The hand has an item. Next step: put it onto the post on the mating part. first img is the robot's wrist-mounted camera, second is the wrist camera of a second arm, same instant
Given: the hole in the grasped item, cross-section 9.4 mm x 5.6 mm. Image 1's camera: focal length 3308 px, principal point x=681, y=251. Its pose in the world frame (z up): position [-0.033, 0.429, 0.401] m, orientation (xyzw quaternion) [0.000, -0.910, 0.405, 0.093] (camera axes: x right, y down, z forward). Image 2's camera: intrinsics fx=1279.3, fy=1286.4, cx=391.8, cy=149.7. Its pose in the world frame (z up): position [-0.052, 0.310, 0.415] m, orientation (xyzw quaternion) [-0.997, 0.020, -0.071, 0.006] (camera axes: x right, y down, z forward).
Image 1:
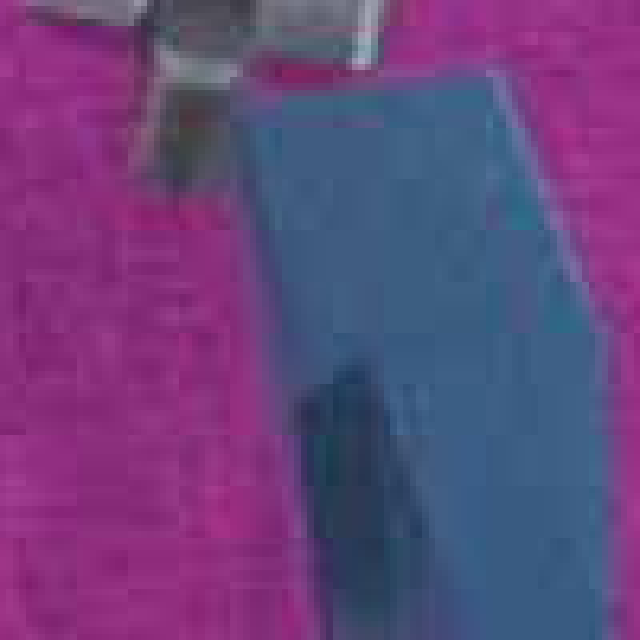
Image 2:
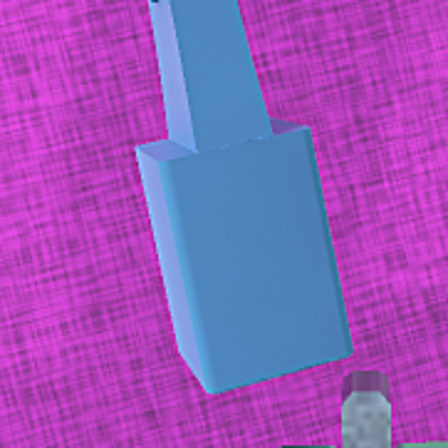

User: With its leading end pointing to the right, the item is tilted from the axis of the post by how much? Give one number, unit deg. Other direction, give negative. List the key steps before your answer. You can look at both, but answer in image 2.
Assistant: Leading end at x=263, y=353
30 mm back along its center line: x=206, y=77
If it were straight, that would be at x=254, y=72
The difference has a component of 48.7 px to the left
At about 9.72 px/mm, that's 48.7 / 9.72 = 5.0 mm
Its back end leans asin(5.0 / 30) = 10° that way, so its leading end points to the right
=> 10
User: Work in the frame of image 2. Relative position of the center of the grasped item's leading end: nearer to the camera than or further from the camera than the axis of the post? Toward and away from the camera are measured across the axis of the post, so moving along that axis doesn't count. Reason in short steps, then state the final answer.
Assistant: Image 2: leading end at x=263, y=353, post at x=365, y=381
Image 1: leading end at x=370, y=219, post at x=184, y=136
Let g be the gap along the axis, d the offset away from image 2's camera, and s the offset to the right in image 2
s ≈ -10.8 mm
In image 2 it looks 3.1 mm out along the axis: 0.95 g + 0.33 d + 0.01 s = 3.1
In image 1 it looks 4.1 mm out along the axis: 0.51 g + 0.85 d - 0.1 s = 4.1
Solving: g = 2.7 mm, d = 1.9 mm
=> further
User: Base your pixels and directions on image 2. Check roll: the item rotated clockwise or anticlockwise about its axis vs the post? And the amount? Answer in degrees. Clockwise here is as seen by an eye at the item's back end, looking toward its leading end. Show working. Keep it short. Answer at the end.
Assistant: Across its leading end, its midline runs from x=192, y=373 to x=331, y=334
Matched to the post, that would run from x=192, y=367 to x=334, y=340
So it's rolled about 17° anticlockwise
=> anticlockwise, 17°
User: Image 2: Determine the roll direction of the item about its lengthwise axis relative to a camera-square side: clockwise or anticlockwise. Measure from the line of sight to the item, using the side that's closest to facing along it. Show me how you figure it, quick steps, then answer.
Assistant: Across its leading end, its midline runs from x=192, y=373 to x=331, y=334
Square to the camera, that would run from x=191, y=370 to x=334, y=337
So it's rolled about 10° anticlockwise
=> anticlockwise
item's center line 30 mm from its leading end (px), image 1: x=482, y=563
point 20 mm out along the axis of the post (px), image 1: x=174, y=337
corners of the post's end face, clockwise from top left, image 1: x=170, y=81, x=221, y=90, x=197, y=190, x=147, y=181
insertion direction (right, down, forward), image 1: [-0.10, -0.54, 0.83]
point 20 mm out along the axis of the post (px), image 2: x=362, y=195
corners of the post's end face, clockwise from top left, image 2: x=352, y=371, x=378, y=370, x=379, y=391, x=352, y=392
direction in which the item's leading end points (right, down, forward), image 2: [0.18, 0.97, 0.14]
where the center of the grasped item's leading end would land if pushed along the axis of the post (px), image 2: x=264, y=378
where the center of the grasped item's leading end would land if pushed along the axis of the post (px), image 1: x=369, y=193
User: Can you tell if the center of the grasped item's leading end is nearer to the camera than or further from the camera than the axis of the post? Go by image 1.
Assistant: further
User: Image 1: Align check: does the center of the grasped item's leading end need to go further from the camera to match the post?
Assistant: no
